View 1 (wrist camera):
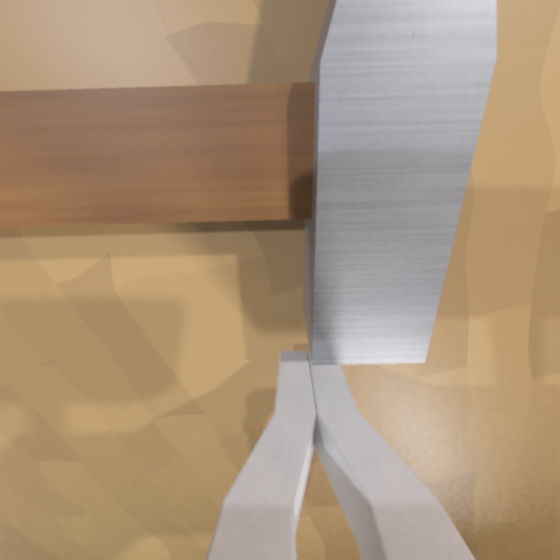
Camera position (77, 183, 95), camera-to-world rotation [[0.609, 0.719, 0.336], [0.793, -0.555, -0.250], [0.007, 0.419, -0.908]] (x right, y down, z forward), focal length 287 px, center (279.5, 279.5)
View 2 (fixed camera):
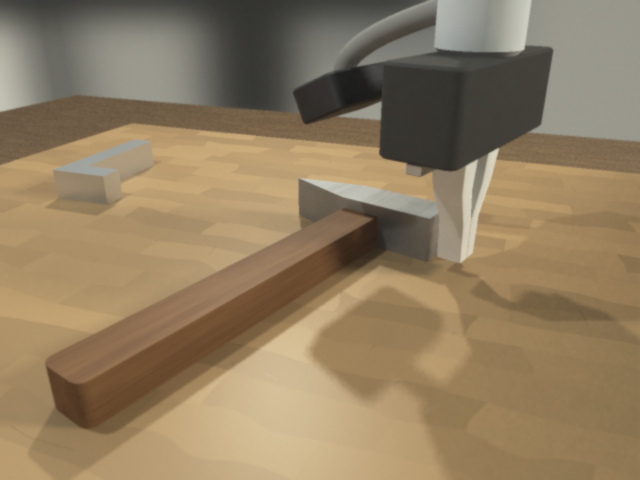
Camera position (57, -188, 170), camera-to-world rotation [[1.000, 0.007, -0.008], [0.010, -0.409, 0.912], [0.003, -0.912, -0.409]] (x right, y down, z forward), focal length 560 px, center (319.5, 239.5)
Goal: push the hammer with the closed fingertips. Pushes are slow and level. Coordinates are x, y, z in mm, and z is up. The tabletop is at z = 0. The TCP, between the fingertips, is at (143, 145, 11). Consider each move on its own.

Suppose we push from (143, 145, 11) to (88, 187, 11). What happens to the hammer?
It slides along with almost no turn.

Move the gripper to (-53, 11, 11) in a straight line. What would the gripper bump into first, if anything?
The hammer

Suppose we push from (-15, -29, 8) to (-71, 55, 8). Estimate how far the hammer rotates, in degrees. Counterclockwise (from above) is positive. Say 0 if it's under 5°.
-19

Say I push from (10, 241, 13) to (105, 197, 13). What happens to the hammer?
It slides, and turns clockwise by about 30° (seen from above).

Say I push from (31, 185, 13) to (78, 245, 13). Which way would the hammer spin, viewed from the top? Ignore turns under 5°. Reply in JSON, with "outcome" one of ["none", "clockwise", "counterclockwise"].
{"outcome": "clockwise"}

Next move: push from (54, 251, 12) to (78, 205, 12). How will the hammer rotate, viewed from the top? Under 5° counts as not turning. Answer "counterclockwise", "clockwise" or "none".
counterclockwise
